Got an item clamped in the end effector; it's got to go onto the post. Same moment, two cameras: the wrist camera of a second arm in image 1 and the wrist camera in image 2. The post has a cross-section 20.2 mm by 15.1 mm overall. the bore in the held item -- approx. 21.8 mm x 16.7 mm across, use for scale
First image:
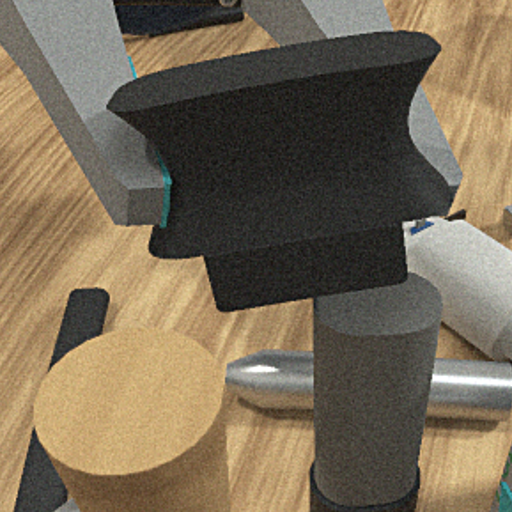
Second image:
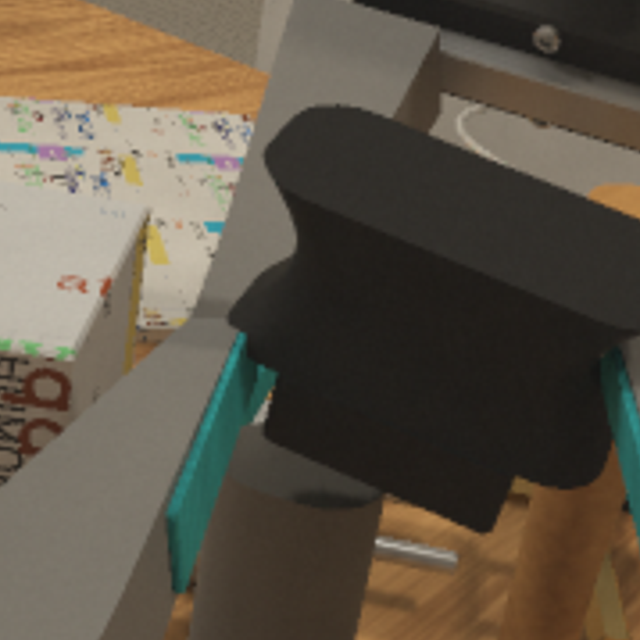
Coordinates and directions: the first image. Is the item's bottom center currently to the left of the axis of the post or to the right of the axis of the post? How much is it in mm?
11 mm left
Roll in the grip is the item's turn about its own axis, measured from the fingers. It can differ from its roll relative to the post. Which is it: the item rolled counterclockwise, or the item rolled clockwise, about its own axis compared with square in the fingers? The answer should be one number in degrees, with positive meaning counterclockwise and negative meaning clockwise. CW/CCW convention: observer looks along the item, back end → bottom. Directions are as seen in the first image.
-17
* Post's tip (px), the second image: (302, 463)
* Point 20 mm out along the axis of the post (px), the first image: (385, 192)
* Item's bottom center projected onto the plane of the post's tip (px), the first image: (309, 305)
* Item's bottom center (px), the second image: (403, 427)
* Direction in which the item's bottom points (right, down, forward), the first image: [0.16, 0.73, 0.66]
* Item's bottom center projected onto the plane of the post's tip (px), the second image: (390, 491)
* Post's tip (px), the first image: (378, 301)
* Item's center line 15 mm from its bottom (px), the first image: (291, 167)
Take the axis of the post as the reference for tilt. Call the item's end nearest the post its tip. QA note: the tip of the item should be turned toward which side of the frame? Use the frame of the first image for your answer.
Left
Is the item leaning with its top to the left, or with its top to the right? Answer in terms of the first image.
Top to the left
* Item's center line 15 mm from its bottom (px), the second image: (439, 324)
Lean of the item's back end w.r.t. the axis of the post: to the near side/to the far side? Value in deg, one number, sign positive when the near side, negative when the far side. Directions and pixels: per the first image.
-10
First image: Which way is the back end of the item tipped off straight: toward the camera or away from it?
The back end is tipped away from the camera.
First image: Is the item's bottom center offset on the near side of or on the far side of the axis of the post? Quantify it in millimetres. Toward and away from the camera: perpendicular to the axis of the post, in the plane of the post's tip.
1 mm to the near side
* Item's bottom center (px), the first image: (308, 262)
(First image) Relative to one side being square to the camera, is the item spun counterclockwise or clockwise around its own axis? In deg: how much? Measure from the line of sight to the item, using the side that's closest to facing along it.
1° clockwise
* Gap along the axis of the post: 8 mm
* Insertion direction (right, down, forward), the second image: [-0.18, 0.91, 0.38]
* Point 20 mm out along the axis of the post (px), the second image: (330, 308)
